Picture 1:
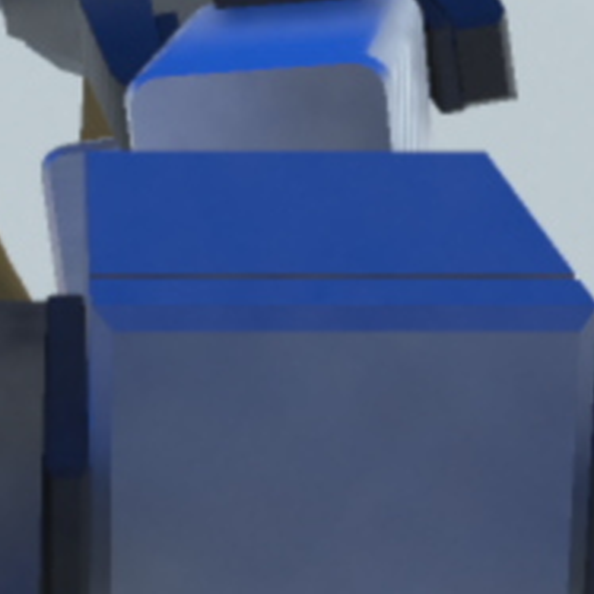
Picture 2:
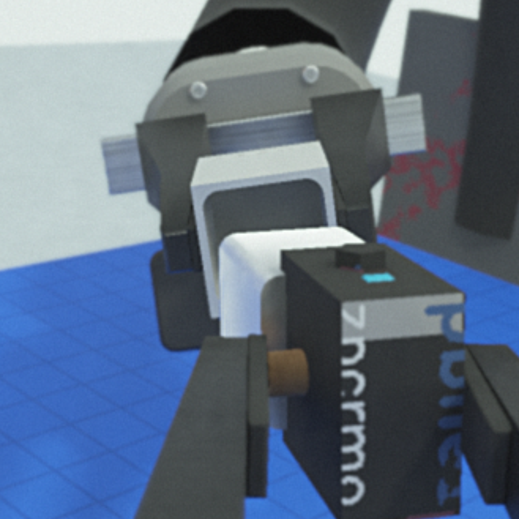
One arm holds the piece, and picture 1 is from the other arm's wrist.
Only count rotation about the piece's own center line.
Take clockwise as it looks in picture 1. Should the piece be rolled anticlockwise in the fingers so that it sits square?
yes
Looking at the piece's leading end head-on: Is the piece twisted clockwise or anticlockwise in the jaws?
clockwise
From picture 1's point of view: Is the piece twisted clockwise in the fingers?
yes
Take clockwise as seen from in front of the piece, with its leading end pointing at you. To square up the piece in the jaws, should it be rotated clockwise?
no
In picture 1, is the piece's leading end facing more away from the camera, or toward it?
toward
